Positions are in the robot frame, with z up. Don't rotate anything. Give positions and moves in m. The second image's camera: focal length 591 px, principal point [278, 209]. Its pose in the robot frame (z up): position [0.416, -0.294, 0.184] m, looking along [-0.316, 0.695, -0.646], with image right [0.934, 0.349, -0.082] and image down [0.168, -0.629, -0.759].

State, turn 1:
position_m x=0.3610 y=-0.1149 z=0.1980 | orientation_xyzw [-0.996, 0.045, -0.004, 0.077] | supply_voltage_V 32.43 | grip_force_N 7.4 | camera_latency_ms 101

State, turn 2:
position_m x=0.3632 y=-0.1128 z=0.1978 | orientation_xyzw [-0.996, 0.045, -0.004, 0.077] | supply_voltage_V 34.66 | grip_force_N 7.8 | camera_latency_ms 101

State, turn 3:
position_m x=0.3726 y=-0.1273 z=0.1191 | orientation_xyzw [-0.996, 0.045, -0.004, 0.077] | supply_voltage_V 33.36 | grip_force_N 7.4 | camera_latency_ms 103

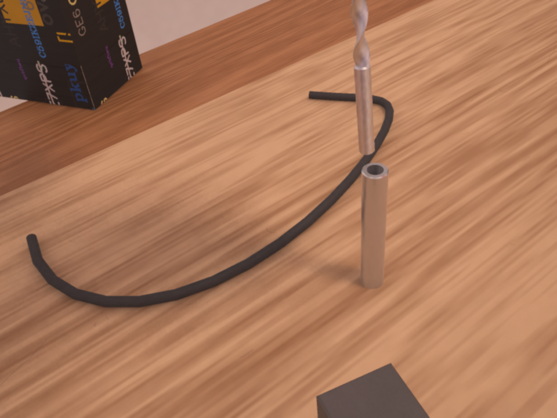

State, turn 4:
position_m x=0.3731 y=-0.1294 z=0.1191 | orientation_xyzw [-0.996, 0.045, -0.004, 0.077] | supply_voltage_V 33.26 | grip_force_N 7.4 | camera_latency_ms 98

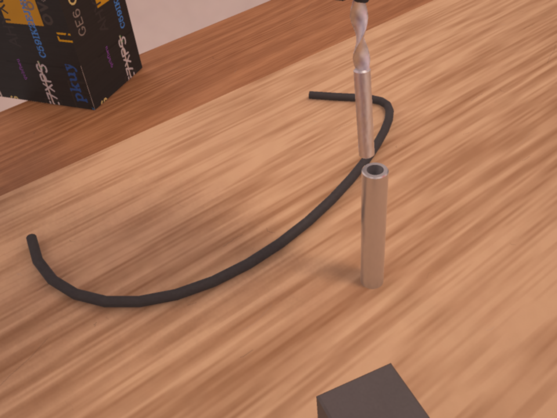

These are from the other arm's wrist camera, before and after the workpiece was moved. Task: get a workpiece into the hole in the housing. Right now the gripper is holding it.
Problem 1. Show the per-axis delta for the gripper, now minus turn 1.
x=0.0121 y=-0.0145 z=-0.0789
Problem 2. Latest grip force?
7.4 N
